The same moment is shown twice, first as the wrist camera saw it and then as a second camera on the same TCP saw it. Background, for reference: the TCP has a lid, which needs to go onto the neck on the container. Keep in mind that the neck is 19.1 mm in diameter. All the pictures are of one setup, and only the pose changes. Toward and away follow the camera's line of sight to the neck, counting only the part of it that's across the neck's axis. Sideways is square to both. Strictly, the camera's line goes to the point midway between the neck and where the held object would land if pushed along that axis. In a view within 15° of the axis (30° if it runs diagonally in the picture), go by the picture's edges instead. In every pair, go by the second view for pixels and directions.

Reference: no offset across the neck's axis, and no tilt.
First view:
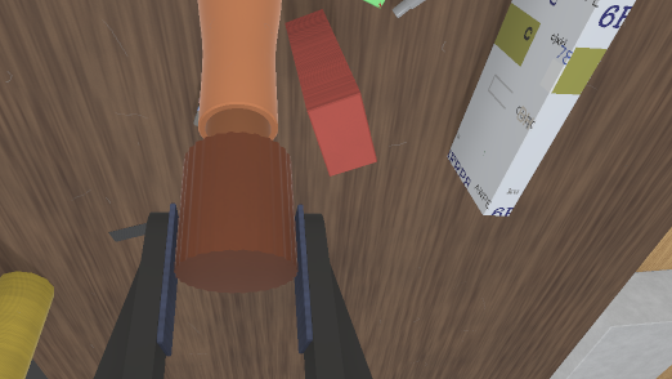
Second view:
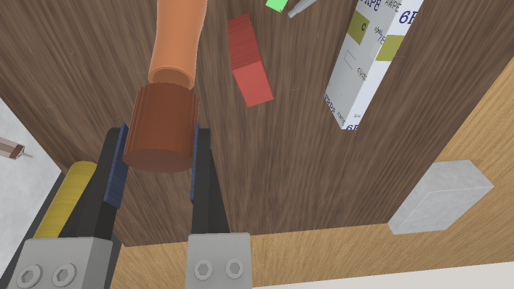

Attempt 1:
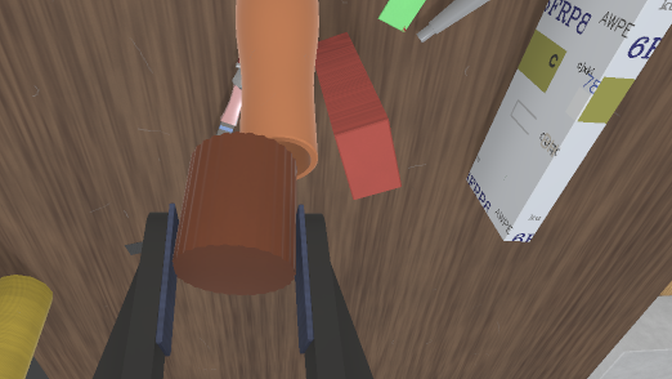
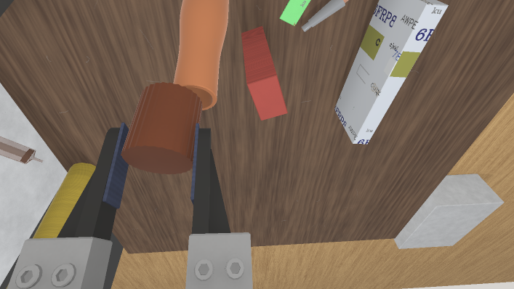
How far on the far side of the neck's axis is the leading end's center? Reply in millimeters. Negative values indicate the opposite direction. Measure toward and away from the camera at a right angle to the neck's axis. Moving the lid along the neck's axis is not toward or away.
-1

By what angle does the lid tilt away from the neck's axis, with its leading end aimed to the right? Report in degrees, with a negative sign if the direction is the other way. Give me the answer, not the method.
+3

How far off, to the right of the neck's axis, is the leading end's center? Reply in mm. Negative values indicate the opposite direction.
-8

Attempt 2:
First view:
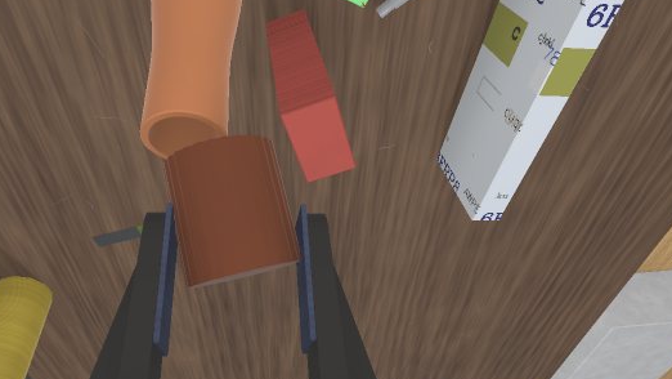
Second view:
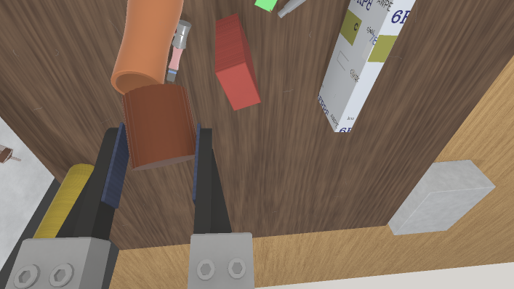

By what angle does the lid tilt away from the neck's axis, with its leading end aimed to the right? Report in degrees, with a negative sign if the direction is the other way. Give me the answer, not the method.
-18

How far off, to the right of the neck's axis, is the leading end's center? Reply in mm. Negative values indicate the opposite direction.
+7

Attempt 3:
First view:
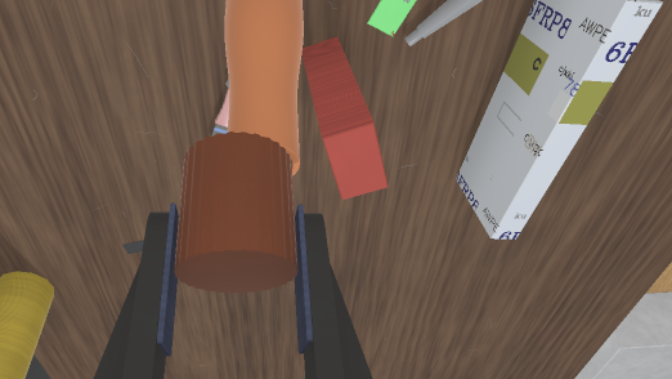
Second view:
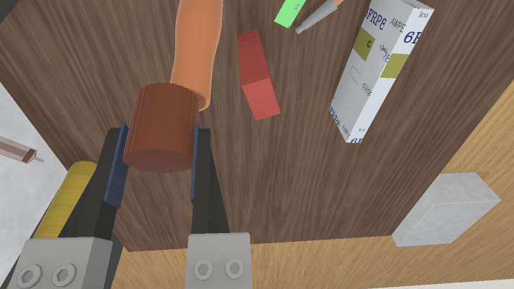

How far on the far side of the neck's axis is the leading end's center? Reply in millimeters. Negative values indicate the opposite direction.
-9

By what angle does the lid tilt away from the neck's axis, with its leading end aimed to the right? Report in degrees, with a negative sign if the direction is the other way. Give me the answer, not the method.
-2

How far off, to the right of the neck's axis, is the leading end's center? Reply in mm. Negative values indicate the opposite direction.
-8

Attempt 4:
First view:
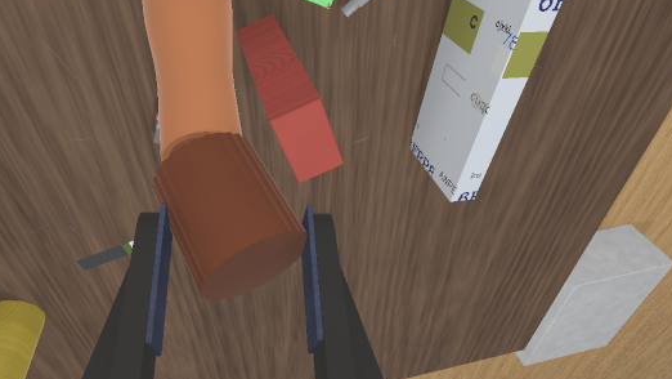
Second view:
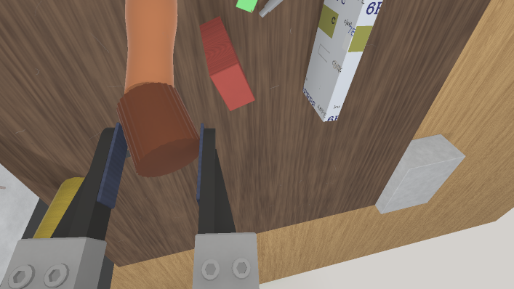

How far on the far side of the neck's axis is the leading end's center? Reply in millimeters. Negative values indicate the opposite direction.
0

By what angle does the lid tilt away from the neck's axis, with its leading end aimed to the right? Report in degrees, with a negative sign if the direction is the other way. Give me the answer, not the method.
-17

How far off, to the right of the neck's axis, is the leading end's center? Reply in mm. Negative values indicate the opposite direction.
0

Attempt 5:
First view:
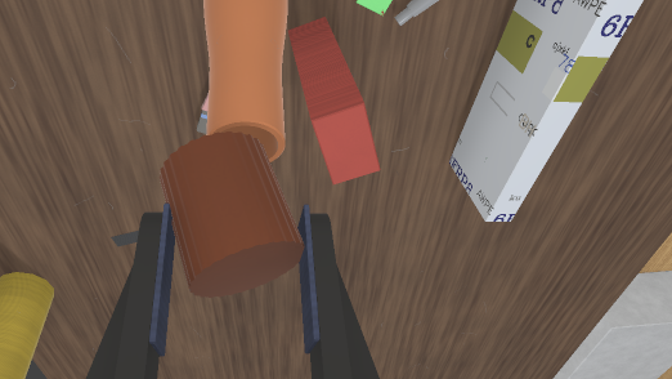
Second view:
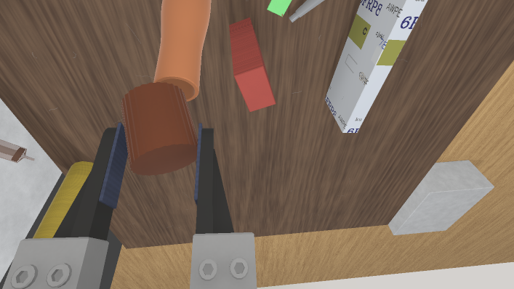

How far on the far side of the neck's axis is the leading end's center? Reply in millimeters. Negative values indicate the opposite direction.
-1

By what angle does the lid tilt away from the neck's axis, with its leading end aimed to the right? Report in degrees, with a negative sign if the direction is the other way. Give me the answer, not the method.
-17

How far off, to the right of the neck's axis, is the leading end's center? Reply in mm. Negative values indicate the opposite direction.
-8
